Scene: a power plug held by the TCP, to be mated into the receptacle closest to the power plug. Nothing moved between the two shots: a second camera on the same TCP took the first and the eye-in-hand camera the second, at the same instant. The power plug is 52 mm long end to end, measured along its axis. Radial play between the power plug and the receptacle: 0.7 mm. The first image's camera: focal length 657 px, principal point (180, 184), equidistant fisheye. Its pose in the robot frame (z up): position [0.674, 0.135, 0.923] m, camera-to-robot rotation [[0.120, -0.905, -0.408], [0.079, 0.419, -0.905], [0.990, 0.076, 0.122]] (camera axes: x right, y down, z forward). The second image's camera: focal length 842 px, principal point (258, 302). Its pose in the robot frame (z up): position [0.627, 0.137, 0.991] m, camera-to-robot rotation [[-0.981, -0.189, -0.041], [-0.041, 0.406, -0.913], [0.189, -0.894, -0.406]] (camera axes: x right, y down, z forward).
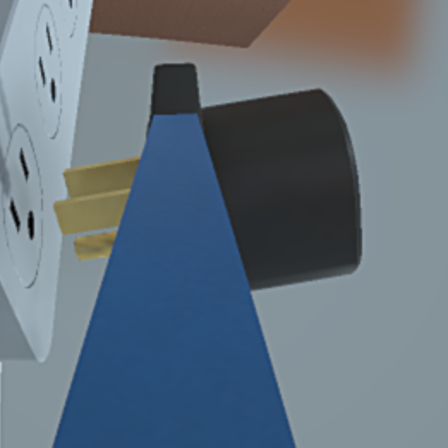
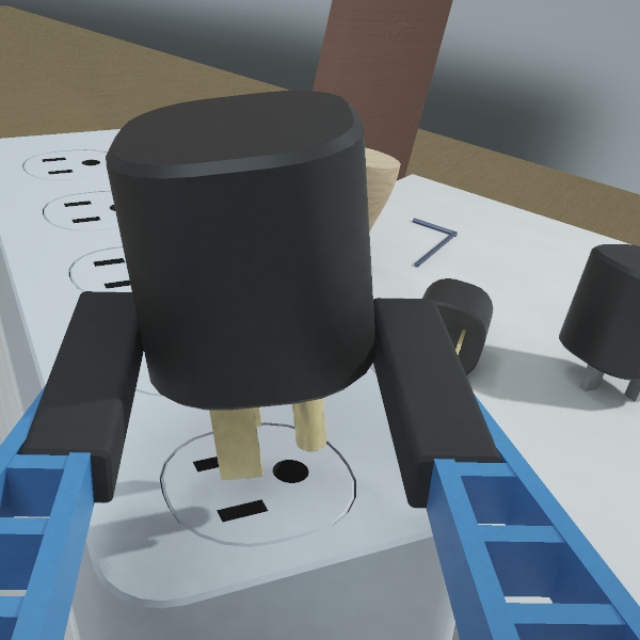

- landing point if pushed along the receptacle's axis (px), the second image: (272, 492)
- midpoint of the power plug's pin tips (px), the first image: (69, 224)
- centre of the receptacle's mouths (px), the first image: (25, 206)
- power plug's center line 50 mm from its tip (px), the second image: (235, 140)
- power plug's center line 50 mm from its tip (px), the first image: (329, 181)
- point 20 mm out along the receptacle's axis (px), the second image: (262, 377)
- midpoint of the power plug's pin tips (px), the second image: (274, 448)
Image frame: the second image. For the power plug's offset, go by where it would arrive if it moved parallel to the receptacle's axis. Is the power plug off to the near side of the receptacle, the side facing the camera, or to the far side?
near
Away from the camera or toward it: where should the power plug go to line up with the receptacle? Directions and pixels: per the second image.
Away from it
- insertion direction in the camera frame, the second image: [-0.03, 0.88, 0.47]
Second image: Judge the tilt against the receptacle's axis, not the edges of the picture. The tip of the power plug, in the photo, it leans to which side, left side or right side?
right
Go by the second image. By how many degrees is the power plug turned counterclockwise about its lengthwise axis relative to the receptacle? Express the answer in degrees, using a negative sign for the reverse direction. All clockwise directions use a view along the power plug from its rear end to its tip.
-20.7
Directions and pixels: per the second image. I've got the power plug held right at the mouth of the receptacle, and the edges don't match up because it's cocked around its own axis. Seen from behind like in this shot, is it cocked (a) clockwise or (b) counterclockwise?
a
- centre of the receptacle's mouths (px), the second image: (258, 478)
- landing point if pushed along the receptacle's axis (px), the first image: (23, 225)
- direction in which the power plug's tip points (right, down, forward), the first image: [-0.98, 0.16, 0.07]
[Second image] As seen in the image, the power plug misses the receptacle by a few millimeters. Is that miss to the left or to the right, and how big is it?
To the right, 2.5 mm
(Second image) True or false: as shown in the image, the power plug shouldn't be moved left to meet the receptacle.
False
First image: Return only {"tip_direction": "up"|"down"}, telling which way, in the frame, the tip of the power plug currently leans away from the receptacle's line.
{"tip_direction": "down"}
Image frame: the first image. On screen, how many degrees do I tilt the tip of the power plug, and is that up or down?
7.2°, up
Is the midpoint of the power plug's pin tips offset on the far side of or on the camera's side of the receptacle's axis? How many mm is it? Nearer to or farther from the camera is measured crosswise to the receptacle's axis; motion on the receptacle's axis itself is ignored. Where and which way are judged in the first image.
camera's side, 1.6 mm
